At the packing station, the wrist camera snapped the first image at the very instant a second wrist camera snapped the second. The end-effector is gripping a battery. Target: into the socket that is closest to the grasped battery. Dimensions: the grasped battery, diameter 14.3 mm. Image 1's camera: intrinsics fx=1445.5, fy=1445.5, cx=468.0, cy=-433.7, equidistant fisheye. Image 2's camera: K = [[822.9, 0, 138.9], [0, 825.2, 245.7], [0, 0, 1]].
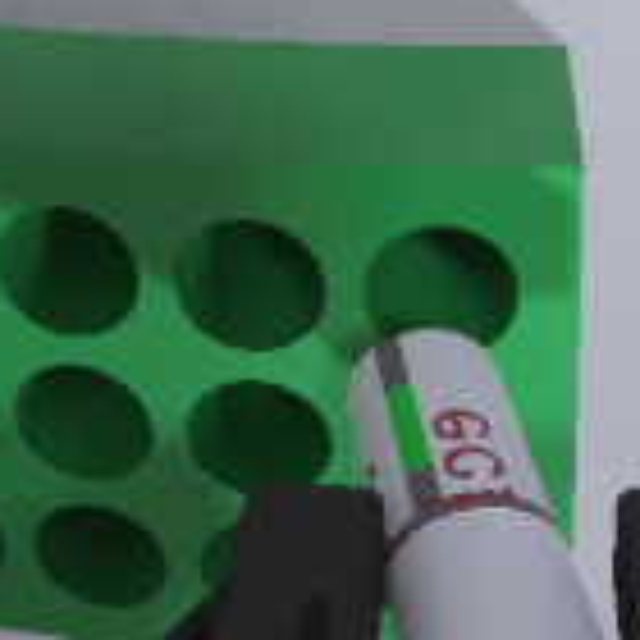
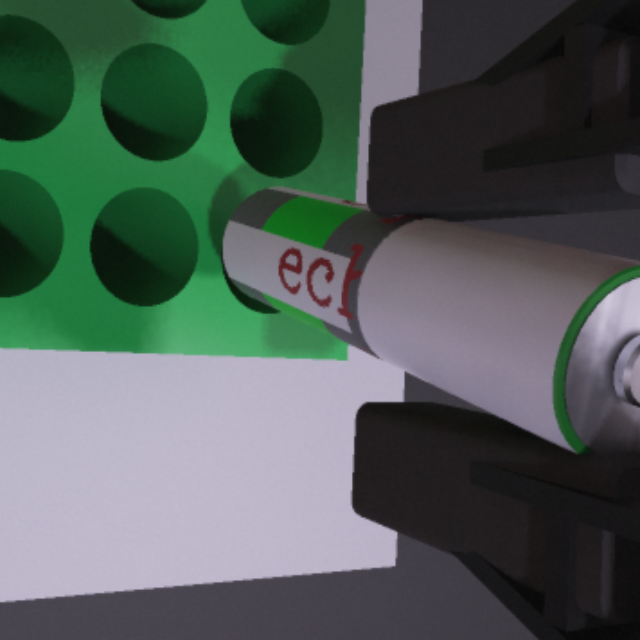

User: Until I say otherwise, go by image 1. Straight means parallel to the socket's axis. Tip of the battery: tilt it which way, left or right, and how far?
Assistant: 12° to the right

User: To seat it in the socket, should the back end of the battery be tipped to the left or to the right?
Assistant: left

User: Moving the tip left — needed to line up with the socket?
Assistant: No

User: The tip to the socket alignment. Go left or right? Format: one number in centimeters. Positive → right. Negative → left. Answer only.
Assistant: 0.08

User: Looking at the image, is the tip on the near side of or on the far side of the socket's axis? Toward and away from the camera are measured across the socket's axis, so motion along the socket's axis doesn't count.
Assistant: Far side

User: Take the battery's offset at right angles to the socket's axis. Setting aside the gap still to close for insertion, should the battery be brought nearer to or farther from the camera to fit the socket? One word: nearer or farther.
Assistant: nearer

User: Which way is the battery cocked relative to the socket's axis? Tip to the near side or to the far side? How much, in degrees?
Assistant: 1° to the near side

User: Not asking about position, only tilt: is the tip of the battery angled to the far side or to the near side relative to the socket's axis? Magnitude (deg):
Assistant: 1° to the near side
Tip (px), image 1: (423, 390)
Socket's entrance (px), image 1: (440, 294)
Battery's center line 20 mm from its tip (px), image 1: (461, 517)
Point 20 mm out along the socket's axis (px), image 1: (431, 400)
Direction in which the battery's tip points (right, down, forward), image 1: [-0.18, -0.02, 0.98]
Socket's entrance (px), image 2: (269, 258)
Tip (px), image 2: (272, 243)
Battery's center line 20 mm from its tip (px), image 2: (370, 276)
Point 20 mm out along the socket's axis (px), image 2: (365, 256)
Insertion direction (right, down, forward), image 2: [-0.40, 0.03, 0.91]
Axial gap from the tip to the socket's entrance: 0.93 cm
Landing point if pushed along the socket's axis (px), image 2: (234, 245)
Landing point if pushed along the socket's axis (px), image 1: (428, 342)

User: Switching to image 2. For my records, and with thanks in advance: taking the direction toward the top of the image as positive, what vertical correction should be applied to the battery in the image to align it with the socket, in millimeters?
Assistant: -1.9 mm
